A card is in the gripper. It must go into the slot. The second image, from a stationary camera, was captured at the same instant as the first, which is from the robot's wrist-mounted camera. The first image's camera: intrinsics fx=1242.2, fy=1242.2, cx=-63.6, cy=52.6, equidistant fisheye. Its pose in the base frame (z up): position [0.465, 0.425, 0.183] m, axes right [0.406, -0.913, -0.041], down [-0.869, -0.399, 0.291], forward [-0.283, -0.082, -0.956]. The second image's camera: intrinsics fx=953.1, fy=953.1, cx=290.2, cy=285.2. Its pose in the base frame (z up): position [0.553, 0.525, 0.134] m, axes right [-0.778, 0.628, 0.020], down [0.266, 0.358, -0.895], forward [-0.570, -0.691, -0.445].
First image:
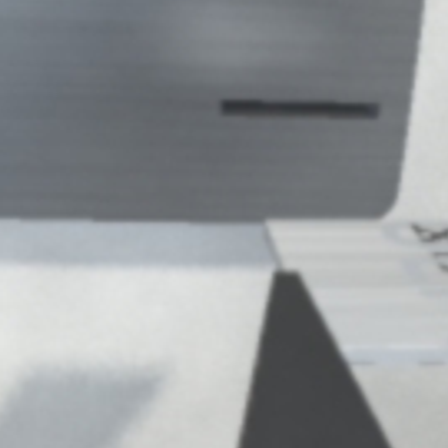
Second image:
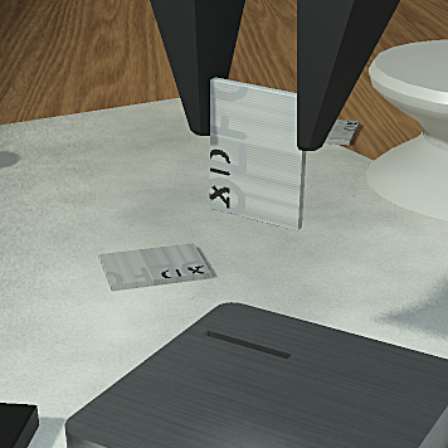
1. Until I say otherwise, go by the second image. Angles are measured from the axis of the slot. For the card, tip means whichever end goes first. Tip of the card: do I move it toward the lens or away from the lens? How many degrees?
Toward the lens, 2°
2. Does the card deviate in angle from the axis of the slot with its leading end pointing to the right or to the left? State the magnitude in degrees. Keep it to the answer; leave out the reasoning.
left, 1°
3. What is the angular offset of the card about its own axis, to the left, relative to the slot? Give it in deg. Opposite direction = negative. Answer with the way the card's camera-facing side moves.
-1
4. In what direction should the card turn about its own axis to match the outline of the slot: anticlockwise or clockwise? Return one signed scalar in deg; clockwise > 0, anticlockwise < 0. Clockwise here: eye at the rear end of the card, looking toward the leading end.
+1
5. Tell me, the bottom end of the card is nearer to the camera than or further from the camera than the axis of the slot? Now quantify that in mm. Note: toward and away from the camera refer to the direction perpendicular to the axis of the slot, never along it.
further, 3.5 mm
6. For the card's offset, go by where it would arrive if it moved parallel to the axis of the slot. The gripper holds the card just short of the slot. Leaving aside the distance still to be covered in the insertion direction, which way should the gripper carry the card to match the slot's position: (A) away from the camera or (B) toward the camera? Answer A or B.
B
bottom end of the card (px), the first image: (357, 228)
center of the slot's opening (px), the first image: (301, 109)
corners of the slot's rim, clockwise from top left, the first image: (221, 99), (380, 102), (378, 119), (219, 116)
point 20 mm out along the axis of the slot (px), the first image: (336, 160)
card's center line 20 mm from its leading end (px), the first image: (398, 301)
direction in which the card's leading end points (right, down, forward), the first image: [0.08, -0.28, 0.96]
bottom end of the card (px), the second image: (254, 218)
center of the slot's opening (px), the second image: (246, 344)
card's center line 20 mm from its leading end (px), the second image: (257, 138)
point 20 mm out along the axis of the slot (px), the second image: (246, 272)
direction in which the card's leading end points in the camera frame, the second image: [-0.05, 0.88, 0.47]
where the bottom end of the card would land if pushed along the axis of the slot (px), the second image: (254, 337)
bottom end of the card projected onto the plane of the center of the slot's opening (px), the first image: (298, 135)
